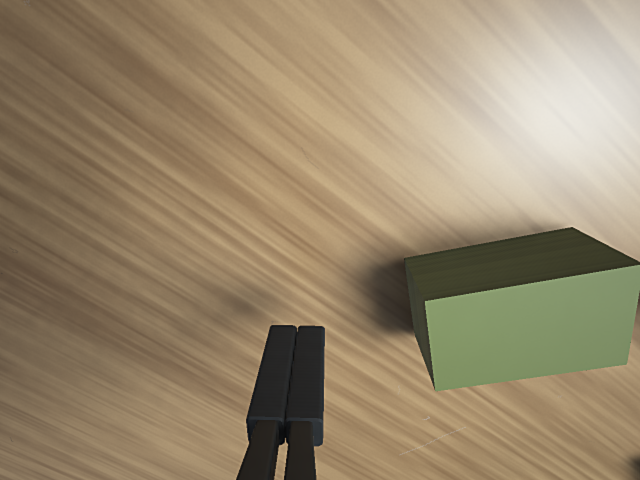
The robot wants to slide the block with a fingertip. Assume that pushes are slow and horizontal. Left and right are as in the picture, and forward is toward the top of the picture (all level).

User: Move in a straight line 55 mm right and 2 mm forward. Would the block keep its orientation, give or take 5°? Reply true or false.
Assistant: true

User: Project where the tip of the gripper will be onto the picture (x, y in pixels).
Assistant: (445, 333)

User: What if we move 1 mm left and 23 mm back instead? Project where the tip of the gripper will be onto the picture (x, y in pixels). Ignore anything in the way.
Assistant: (296, 381)
